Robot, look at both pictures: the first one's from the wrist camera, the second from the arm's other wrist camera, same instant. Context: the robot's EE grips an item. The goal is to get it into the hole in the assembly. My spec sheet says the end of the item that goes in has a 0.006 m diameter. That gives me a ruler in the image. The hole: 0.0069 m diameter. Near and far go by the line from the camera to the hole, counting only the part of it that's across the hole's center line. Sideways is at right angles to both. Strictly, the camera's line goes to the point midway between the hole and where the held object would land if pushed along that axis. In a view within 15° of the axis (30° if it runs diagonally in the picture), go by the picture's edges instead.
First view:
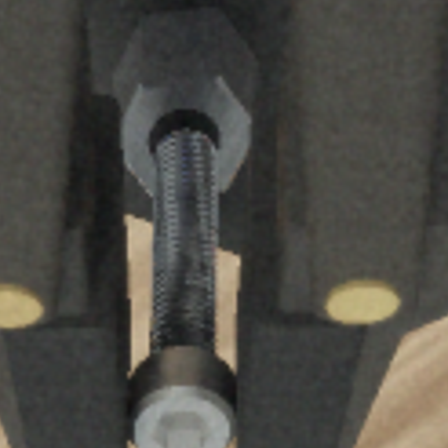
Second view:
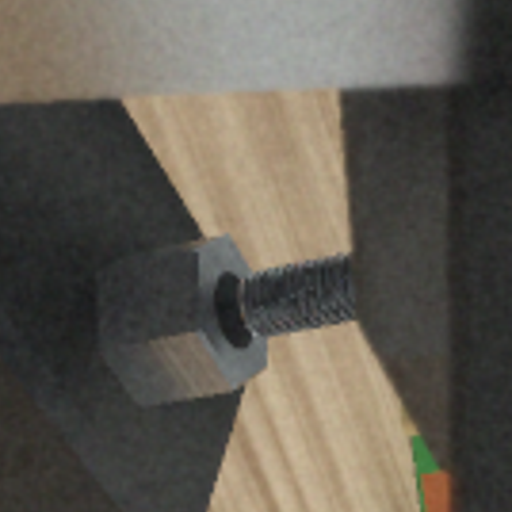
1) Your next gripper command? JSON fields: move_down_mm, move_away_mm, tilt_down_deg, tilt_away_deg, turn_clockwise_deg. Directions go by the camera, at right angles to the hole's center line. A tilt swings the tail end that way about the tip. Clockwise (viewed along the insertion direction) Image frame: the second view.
{"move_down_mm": 0.1, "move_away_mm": -0.1, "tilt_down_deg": 0, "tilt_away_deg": 0, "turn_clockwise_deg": 0}
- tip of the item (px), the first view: (185, 156)
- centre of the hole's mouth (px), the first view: (184, 141)
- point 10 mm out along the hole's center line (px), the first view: (183, 213)
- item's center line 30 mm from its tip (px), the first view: (182, 390)
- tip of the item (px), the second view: (254, 306)
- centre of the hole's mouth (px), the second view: (234, 311)
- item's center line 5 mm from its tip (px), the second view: (303, 296)
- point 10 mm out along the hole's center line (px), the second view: (333, 291)
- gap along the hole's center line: 2.0 mm
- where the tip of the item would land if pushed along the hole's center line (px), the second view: (234, 310)
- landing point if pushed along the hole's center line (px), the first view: (185, 142)
